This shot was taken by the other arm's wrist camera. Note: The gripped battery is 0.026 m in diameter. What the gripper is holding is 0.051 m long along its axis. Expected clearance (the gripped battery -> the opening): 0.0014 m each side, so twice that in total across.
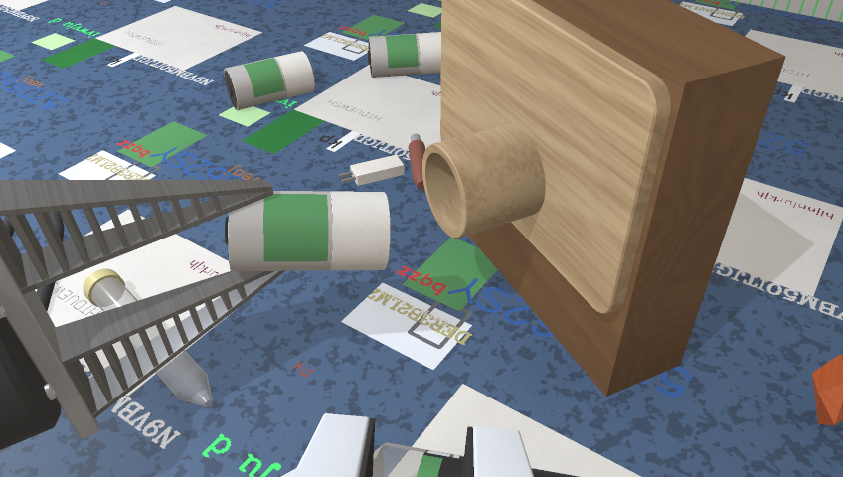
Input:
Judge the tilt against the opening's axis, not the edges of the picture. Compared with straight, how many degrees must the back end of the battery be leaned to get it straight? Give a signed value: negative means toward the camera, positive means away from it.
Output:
-8°

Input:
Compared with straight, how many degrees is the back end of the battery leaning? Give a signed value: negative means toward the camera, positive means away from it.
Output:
+8°

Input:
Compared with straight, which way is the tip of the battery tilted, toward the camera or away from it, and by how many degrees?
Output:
Toward the camera, 8°

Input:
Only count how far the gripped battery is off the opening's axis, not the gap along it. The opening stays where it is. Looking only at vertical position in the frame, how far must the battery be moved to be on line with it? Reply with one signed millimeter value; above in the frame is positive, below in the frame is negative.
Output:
+7.2 mm

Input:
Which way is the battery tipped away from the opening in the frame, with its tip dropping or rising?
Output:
dropping

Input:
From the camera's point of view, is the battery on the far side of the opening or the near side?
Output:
The near side
